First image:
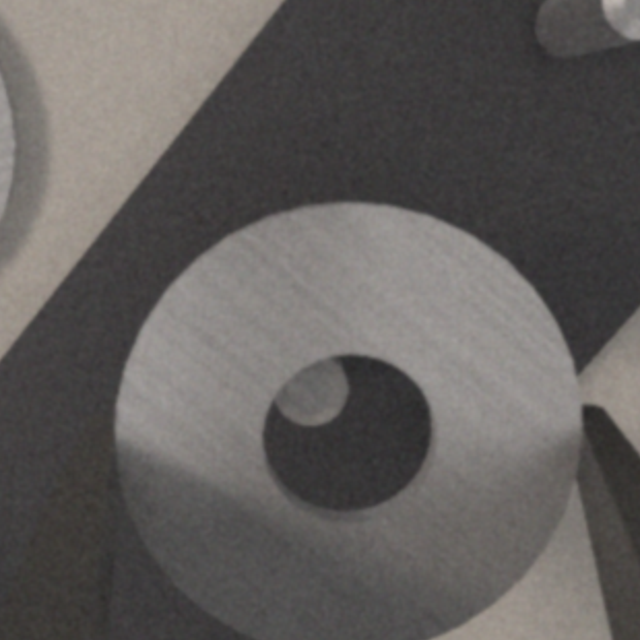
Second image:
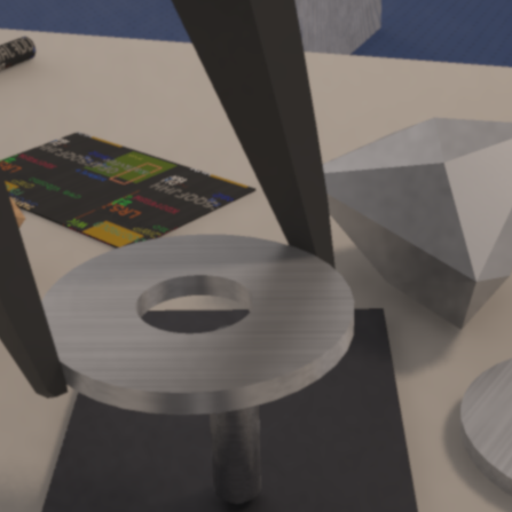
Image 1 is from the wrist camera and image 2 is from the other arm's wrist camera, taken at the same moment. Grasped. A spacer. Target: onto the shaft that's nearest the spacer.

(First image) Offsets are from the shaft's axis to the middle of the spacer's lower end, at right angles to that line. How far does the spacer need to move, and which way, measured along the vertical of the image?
4.1 mm toward the top
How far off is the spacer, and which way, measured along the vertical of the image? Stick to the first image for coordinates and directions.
4.1 mm toward the bottom
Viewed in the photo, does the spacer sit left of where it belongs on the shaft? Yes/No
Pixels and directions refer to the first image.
No
